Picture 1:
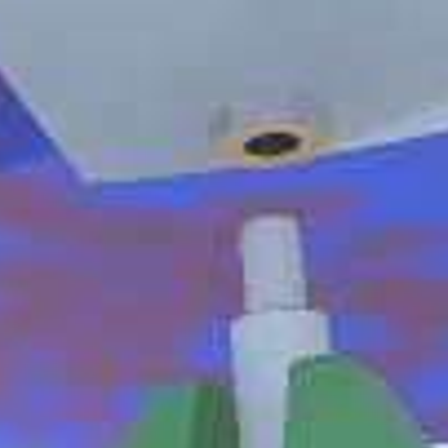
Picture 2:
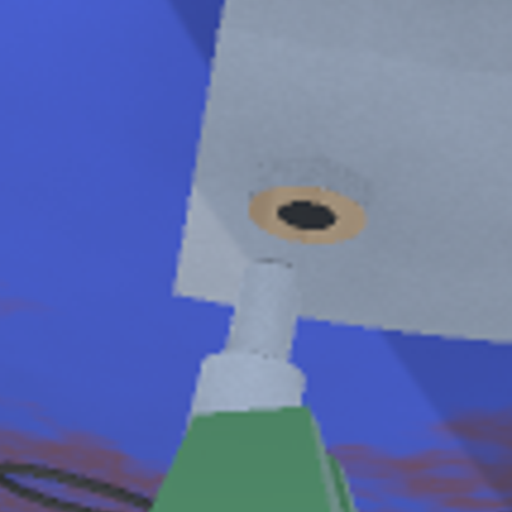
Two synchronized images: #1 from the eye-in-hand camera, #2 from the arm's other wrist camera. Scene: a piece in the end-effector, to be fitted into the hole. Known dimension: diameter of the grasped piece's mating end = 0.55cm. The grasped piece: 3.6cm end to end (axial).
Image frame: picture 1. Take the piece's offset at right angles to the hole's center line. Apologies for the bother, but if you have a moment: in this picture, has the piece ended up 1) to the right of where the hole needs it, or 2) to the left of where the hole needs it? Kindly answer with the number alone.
2
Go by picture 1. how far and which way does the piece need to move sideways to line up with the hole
1 mm right
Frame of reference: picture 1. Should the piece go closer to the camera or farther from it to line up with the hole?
Closer
